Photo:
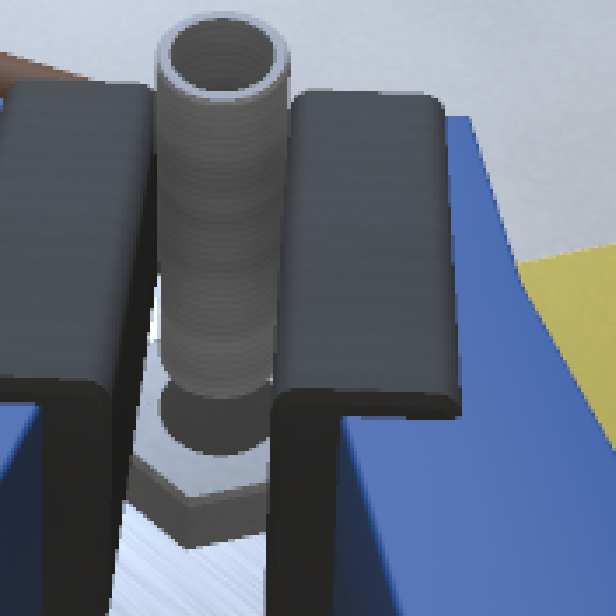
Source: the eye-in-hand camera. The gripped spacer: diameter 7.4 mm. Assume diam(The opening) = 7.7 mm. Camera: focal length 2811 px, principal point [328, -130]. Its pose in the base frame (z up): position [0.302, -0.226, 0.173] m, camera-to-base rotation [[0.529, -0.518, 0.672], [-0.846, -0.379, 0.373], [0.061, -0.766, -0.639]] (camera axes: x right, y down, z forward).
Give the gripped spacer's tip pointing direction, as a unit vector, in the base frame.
[0.03, -0.02, -1.00]
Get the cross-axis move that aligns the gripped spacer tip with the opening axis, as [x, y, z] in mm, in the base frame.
[2.7, 1.5, 0.0]
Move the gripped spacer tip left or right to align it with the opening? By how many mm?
0 mm
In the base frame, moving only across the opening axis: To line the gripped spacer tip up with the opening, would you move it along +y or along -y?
+y
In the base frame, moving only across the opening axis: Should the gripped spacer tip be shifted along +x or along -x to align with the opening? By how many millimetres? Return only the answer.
+x, 3 mm
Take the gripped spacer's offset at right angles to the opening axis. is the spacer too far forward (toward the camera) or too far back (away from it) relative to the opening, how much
too far forward, 3 mm
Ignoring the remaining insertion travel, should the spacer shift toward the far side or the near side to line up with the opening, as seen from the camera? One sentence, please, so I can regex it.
It should shift toward the far side.
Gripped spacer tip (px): [220, 350]
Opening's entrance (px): [219, 407]
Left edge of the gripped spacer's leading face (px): [159, 348]
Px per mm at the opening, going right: 15.8
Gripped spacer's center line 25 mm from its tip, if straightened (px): [237, 50]
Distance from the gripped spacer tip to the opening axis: 3 mm
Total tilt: 2°
